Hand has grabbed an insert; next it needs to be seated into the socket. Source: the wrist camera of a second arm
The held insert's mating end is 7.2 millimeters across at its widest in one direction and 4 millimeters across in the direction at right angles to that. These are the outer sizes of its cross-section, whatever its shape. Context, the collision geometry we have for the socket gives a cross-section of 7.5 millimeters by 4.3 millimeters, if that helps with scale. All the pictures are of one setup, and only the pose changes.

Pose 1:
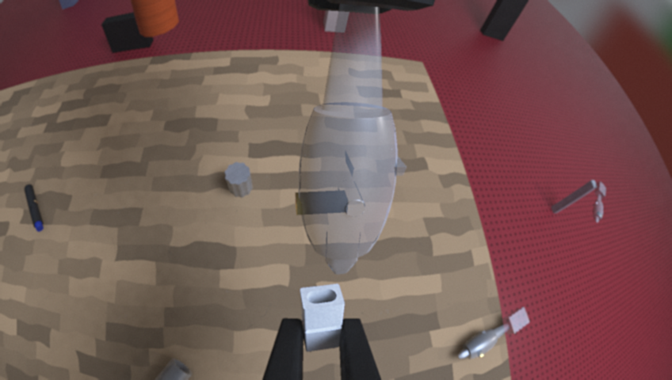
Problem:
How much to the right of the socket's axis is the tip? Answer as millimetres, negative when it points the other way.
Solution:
4
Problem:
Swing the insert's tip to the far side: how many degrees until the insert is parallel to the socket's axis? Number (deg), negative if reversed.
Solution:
0
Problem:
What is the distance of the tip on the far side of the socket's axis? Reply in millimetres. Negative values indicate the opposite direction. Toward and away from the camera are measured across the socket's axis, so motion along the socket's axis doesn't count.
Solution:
1
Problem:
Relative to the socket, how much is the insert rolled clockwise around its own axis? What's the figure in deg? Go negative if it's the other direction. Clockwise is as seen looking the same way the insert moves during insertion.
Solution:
3
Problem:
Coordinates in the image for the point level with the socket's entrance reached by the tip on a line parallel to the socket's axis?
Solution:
[338, 294]

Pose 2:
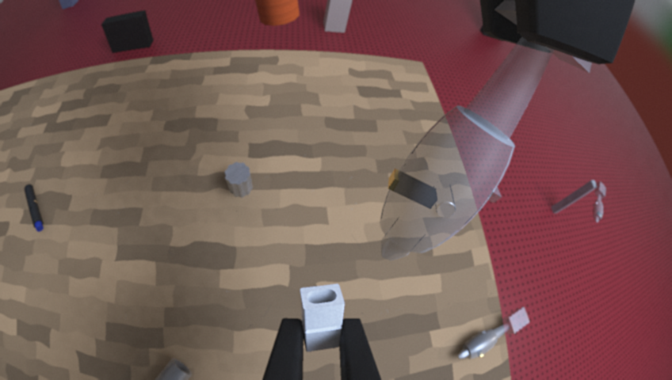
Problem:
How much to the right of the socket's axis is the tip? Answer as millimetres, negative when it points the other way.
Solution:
14
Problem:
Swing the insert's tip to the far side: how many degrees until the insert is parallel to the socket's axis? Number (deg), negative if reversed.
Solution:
-6
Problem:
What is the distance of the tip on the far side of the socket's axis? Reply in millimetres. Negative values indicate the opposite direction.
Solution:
5
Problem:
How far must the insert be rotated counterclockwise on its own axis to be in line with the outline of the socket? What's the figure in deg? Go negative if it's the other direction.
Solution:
22
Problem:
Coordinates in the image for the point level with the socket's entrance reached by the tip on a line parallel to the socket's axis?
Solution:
[380, 287]

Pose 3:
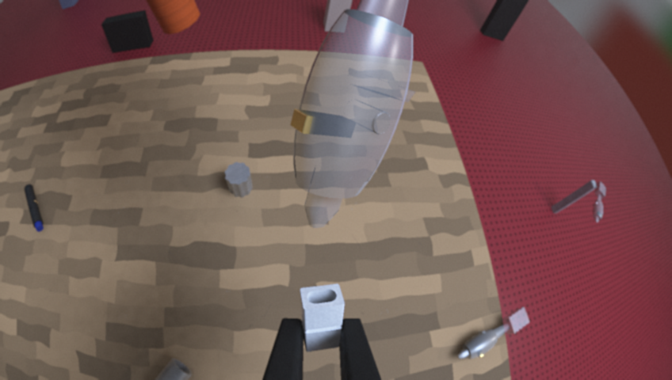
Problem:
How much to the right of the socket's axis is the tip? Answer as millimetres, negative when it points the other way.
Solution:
-1
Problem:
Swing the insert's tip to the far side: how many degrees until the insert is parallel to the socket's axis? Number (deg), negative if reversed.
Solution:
6
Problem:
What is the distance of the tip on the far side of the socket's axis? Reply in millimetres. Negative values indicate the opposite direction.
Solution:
-3
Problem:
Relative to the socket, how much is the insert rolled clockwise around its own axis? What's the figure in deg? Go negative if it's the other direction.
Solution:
-24
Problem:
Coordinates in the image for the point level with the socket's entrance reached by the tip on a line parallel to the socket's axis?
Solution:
[315, 304]

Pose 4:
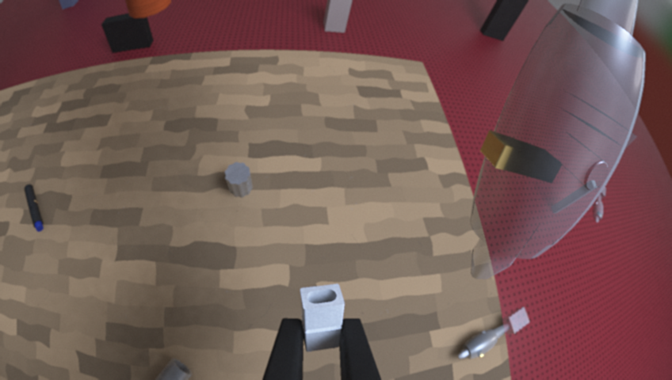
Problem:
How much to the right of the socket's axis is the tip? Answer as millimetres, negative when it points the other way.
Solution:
29
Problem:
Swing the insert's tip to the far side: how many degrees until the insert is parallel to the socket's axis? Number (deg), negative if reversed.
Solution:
-1
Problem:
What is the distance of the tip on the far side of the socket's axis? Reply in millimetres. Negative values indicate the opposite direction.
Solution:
-12
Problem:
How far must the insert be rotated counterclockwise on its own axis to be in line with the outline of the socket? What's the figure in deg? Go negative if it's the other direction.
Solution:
10
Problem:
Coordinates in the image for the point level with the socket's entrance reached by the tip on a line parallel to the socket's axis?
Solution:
[429, 362]

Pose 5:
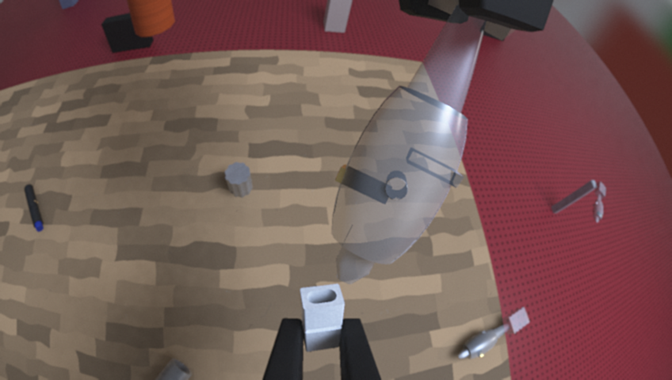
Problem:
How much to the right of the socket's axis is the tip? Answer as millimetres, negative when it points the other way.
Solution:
5
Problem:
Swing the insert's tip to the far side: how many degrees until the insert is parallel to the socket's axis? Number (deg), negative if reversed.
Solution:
13
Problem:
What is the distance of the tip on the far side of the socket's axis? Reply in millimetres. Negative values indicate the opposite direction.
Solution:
-7
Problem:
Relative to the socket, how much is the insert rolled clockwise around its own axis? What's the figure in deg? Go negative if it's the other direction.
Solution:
28
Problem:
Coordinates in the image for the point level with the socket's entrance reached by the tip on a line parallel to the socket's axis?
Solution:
[340, 319]

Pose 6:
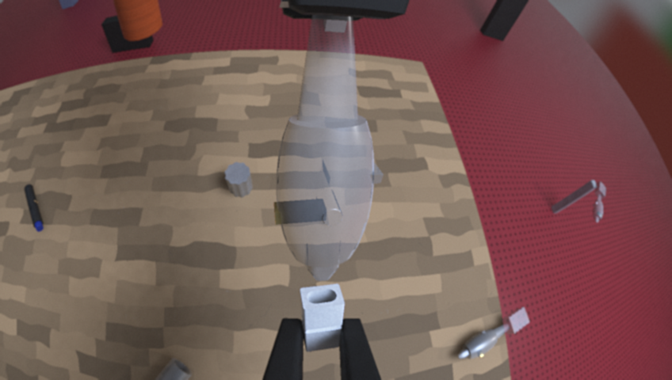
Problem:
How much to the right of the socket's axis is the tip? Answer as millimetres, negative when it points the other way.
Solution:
0
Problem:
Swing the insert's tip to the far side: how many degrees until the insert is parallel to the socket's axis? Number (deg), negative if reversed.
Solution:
0
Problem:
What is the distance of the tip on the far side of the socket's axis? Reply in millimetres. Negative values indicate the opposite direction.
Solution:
0
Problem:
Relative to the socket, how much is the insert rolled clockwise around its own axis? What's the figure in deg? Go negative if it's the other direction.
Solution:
0
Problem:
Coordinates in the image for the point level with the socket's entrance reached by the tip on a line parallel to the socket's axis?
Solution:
[321, 296]

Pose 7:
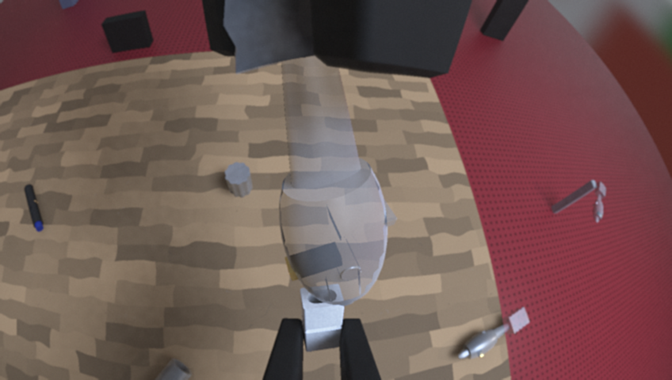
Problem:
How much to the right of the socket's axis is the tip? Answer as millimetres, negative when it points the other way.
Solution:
6
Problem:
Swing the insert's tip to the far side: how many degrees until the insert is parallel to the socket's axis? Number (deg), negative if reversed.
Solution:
-11
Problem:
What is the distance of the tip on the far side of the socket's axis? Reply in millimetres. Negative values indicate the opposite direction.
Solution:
-3
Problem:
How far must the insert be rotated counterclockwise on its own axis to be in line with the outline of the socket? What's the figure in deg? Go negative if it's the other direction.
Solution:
-6
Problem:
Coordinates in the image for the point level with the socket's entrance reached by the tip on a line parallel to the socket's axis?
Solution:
[345, 308]

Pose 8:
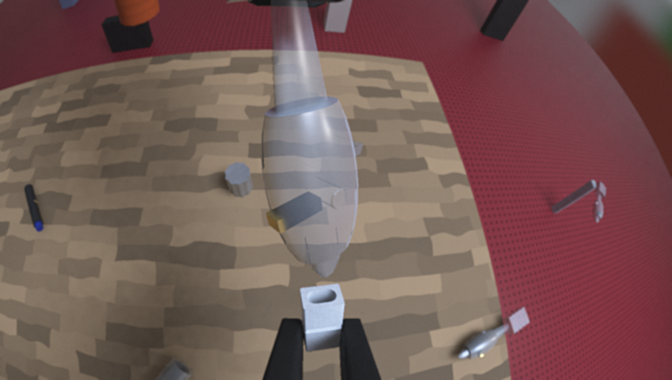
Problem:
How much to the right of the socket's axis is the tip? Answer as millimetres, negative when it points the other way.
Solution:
1
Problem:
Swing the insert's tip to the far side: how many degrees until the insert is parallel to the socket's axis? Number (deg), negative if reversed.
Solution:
0
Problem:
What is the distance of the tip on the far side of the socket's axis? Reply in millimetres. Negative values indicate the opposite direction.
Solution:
-1
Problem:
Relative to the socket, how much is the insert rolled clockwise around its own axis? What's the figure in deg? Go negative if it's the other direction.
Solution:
-30
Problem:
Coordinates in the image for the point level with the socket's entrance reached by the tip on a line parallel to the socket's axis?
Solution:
[326, 299]
